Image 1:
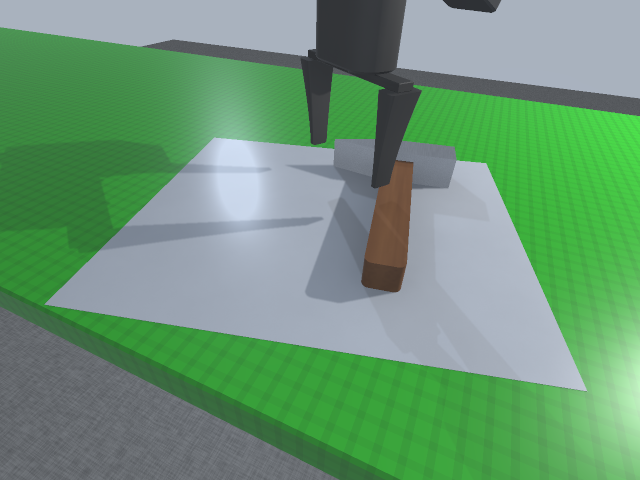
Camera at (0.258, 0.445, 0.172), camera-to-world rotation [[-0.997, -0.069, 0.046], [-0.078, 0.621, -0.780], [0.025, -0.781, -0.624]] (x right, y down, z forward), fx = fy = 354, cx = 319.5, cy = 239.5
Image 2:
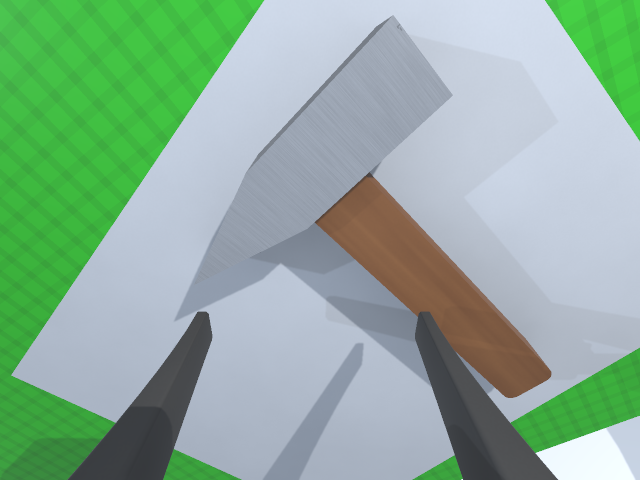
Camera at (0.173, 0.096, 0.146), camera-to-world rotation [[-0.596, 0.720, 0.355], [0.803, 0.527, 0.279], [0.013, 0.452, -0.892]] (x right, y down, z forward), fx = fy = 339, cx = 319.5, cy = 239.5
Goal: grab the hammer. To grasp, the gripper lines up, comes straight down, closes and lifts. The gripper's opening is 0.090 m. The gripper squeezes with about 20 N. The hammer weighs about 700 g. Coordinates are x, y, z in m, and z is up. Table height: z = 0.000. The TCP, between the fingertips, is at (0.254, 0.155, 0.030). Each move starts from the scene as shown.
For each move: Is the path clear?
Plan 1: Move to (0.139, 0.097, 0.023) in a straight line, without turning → No
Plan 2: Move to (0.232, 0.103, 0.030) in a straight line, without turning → Yes
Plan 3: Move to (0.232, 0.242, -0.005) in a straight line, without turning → No
